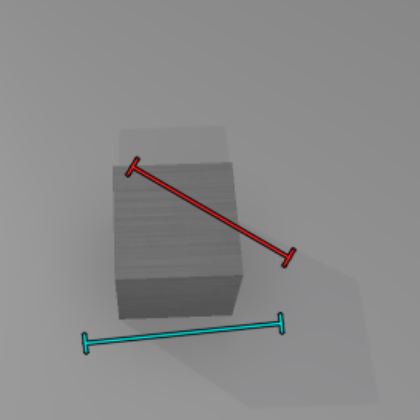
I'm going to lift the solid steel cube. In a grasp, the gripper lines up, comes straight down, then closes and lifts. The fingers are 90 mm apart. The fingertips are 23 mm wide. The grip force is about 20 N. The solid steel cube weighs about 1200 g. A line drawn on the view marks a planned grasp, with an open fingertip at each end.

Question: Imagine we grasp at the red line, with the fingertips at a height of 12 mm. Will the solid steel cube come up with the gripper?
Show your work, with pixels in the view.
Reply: Open fingertips: (132, 166) and (288, 257)
Way in: clear.
The fingers overlap it by 41 mm from their tips.
They meet a corner or a slope.
That's too steep for friction to hold.
Answer: No
